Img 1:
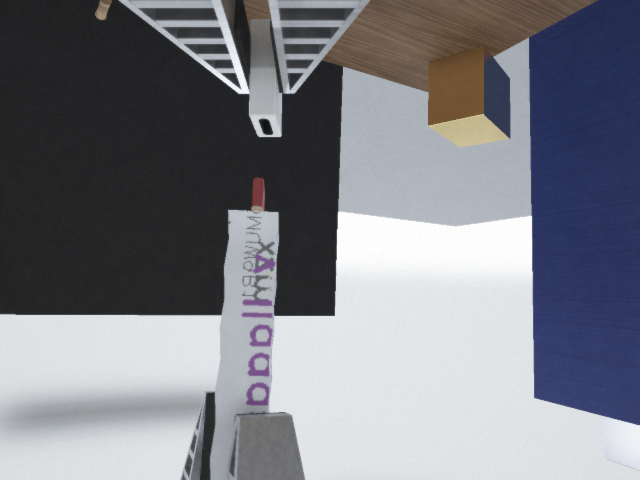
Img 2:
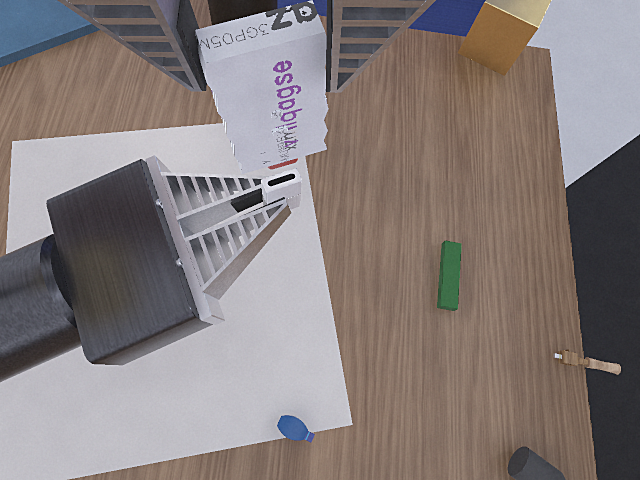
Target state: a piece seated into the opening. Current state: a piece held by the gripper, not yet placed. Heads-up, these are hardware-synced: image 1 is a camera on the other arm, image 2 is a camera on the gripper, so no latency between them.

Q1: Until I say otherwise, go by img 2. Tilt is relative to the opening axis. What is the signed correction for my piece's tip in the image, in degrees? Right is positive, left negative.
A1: -4.6°
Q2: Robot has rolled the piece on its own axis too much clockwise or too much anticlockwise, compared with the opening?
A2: clockwise
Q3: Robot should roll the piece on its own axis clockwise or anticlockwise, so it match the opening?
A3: anticlockwise
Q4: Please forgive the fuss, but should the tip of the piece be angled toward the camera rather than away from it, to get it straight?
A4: Yes
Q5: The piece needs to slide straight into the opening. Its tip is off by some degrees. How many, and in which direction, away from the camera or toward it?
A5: 3.5 degrees, away from the camera.
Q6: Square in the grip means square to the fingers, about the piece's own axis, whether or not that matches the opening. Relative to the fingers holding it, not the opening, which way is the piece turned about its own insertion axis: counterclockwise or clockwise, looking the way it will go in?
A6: Counterclockwise
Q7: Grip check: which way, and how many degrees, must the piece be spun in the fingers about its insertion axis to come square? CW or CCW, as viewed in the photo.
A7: CW 18.5°
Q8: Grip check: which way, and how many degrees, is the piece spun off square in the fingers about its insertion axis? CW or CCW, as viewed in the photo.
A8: CCW 18.5°
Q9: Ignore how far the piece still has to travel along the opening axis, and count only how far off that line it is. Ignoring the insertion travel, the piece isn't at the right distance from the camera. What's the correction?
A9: Move it farther from the camera.
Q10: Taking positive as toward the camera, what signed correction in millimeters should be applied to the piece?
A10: -1.7 mm
